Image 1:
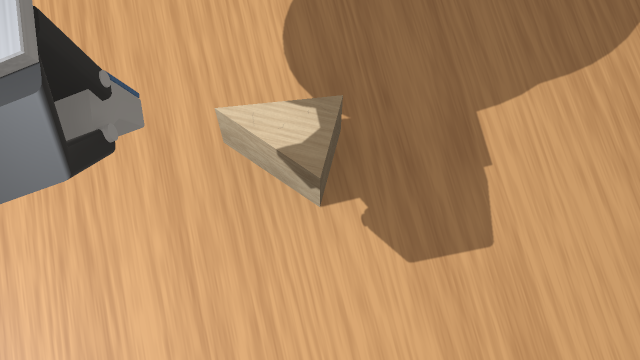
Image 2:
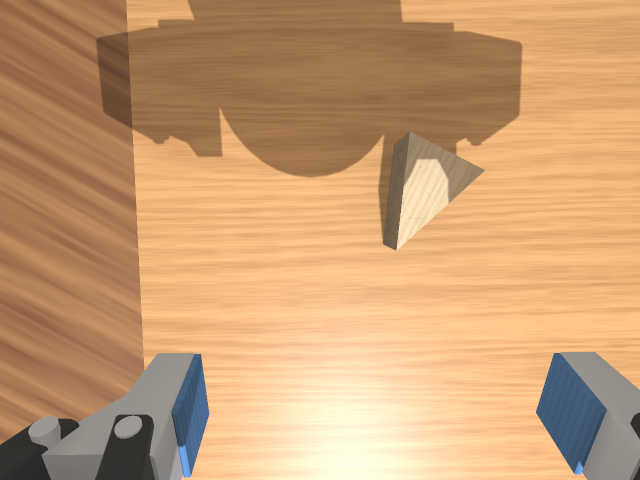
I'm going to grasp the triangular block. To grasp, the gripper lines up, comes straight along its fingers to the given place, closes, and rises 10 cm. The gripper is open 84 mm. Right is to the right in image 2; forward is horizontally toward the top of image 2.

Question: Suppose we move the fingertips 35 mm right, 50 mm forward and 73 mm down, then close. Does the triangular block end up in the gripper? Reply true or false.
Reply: true

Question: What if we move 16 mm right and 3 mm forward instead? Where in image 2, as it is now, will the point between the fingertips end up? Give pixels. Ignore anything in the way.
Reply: (442, 371)

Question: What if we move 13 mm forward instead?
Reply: (376, 334)

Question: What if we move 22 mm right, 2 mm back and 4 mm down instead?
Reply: (456, 385)

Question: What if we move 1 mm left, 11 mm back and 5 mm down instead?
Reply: (369, 414)

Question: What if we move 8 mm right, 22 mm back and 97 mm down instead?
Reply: (360, 343)

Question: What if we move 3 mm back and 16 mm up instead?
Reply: (387, 430)

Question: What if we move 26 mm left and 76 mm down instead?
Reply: (290, 309)
